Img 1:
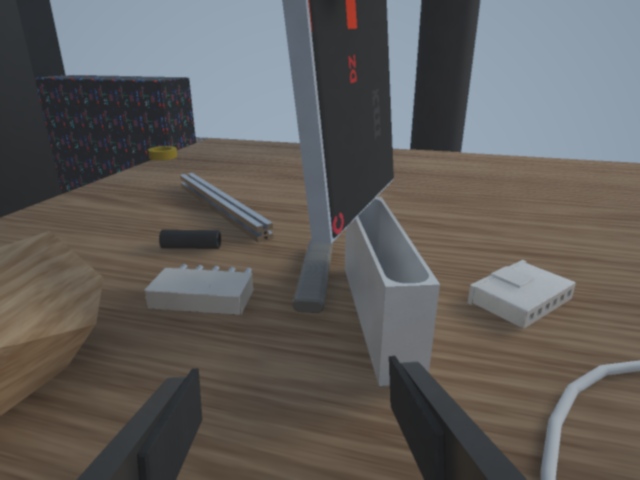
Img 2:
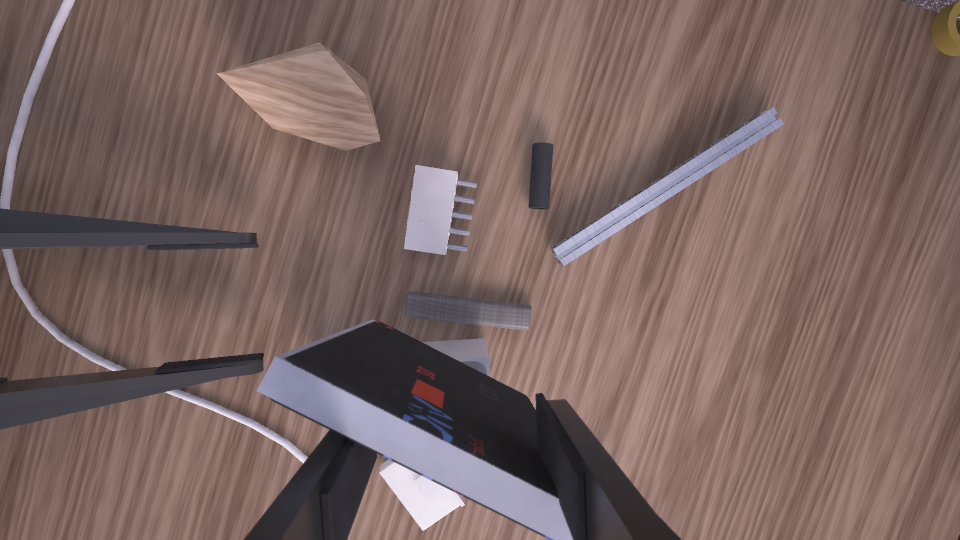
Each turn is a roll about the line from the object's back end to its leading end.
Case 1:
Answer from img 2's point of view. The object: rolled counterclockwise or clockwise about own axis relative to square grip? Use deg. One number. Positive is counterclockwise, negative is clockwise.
-30
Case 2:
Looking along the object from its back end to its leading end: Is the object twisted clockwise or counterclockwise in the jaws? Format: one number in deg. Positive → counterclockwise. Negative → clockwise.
-30
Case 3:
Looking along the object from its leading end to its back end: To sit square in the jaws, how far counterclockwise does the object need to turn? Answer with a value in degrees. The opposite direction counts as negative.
-30
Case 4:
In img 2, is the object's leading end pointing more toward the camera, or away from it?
Away
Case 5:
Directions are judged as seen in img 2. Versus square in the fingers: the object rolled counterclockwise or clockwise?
Clockwise
